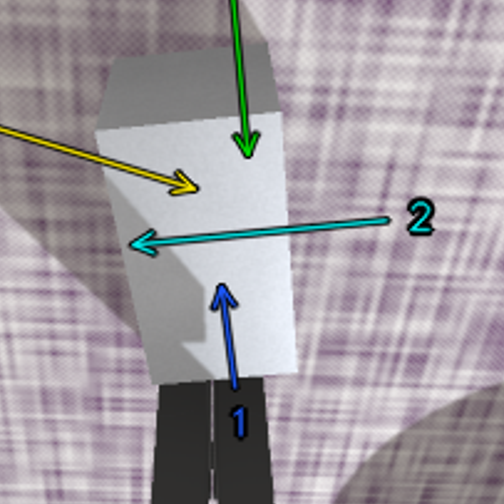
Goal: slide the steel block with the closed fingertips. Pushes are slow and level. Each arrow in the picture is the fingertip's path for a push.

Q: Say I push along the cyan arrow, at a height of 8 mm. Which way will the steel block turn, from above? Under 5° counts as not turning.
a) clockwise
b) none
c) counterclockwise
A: a
